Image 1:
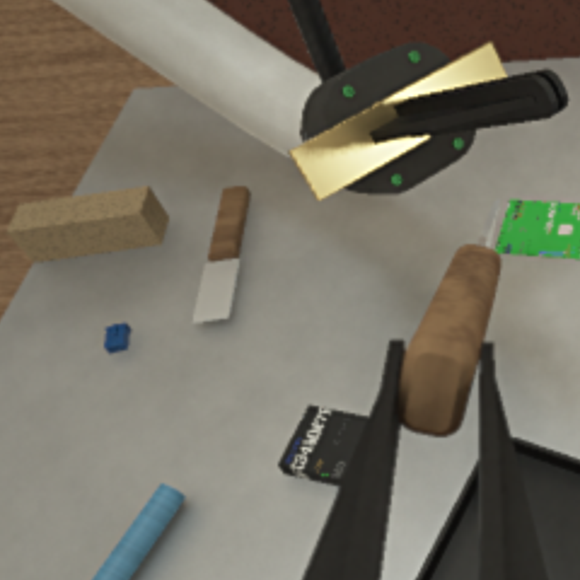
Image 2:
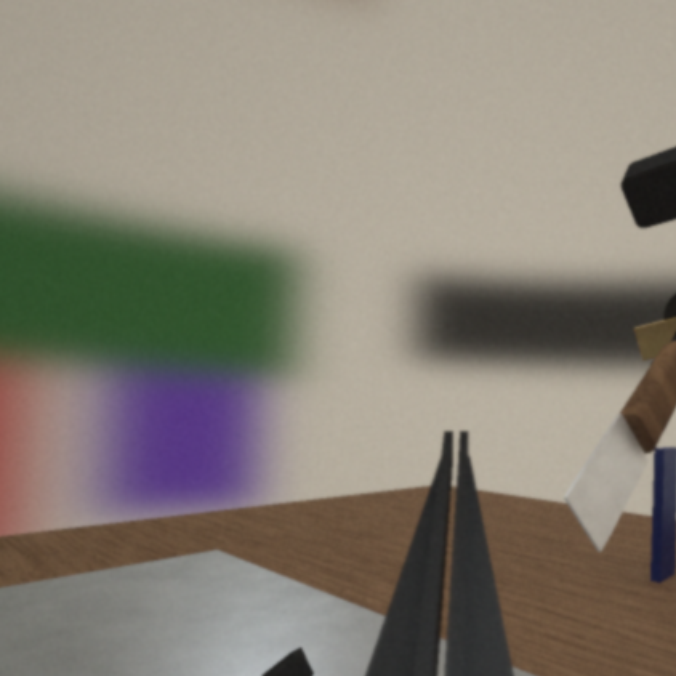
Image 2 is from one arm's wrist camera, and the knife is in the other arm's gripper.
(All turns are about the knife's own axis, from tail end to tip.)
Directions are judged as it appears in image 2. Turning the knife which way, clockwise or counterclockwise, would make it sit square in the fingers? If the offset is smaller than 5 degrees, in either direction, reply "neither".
clockwise

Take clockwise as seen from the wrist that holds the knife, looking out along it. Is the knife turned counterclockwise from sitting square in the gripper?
no

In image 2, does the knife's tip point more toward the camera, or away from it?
toward
